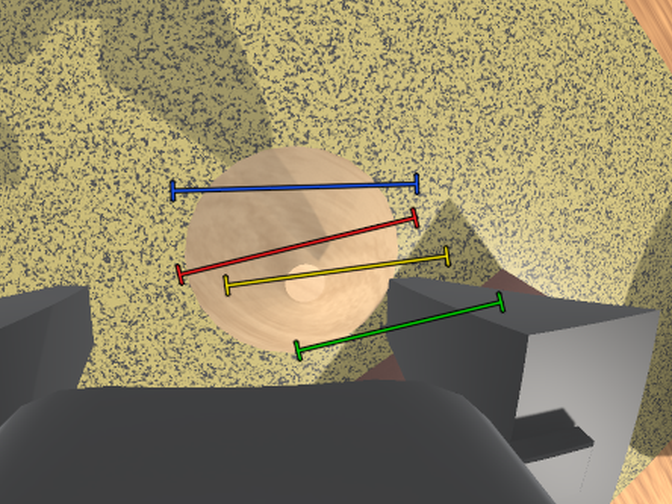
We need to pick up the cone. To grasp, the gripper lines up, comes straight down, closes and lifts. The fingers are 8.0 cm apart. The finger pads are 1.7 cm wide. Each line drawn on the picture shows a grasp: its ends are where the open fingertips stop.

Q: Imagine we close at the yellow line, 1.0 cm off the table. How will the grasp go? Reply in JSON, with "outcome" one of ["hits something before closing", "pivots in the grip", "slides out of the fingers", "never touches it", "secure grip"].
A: {"outcome": "hits something before closing"}
